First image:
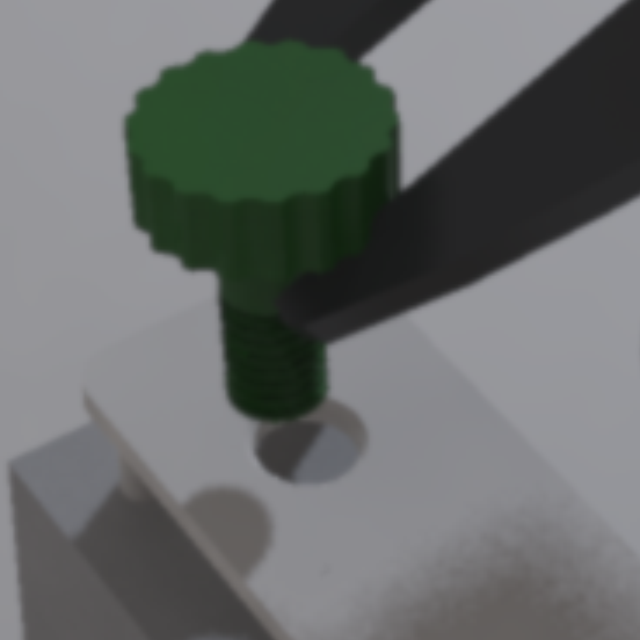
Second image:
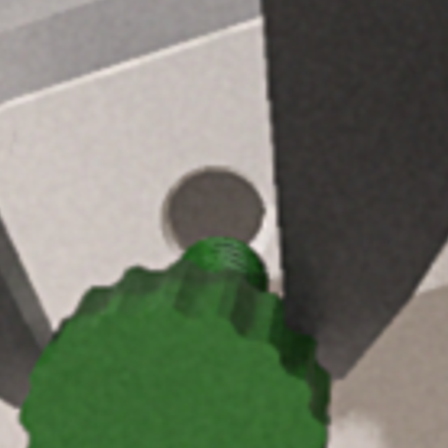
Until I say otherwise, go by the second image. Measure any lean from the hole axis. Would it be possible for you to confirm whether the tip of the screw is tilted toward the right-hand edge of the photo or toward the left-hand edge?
It is tilted toward the right-hand edge.
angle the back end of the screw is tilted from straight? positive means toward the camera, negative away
-2°
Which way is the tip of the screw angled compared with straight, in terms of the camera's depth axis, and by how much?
Toward the camera, 2°
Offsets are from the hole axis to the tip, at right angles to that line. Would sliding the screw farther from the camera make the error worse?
Yes
